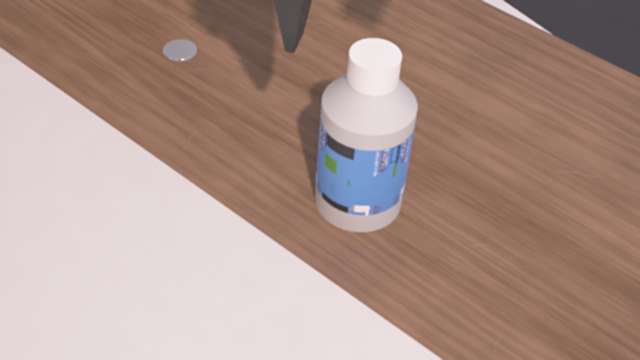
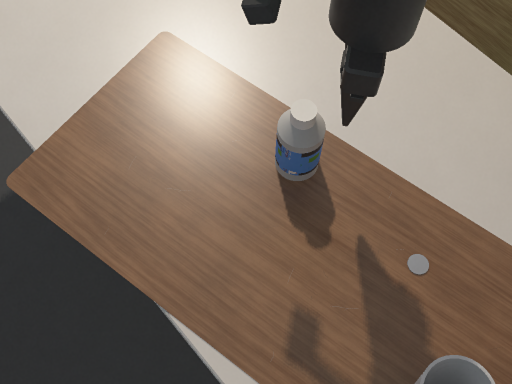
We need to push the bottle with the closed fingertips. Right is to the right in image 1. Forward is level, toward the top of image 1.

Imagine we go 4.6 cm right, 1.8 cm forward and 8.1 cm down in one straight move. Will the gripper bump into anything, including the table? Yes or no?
Yes
